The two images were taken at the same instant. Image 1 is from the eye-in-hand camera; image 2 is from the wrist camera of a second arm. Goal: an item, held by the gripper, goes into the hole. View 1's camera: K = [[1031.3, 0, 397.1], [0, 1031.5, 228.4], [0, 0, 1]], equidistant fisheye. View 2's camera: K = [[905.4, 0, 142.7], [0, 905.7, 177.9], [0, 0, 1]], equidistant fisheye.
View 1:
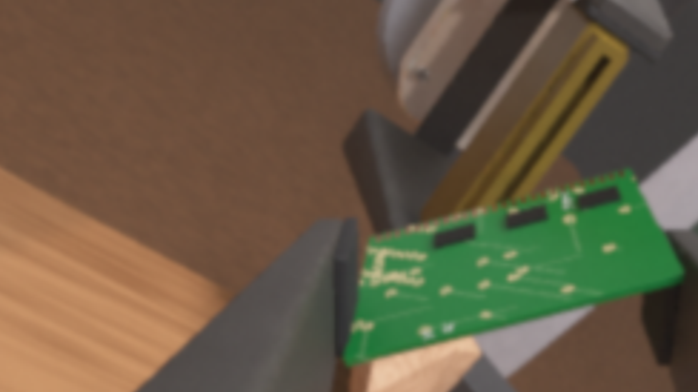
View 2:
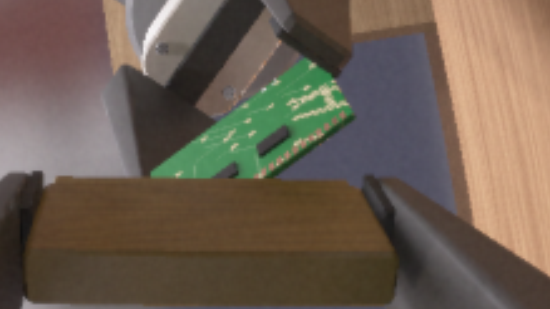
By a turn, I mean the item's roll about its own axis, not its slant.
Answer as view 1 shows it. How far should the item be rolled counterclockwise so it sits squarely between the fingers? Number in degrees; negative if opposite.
-17
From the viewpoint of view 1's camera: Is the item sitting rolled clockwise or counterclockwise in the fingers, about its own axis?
Counterclockwise
